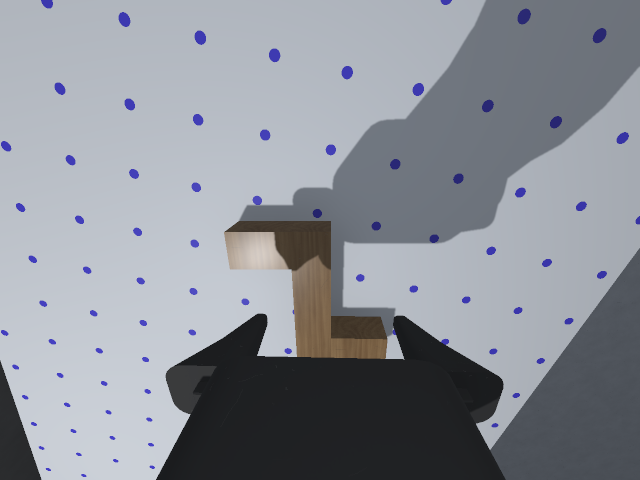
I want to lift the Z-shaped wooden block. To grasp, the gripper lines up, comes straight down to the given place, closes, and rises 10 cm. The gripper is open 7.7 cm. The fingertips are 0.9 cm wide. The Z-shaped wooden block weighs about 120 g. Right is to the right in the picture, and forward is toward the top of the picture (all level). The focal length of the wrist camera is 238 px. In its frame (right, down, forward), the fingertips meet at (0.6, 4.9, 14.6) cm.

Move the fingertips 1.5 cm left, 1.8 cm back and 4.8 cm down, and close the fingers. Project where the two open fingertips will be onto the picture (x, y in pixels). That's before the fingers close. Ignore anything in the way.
(265, 299) and (358, 300)

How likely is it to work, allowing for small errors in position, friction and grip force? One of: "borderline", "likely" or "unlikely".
likely

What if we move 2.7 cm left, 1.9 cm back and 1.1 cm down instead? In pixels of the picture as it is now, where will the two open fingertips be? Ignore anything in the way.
(234, 330) and (345, 332)

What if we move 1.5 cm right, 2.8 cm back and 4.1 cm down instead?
(300, 314) and (395, 316)
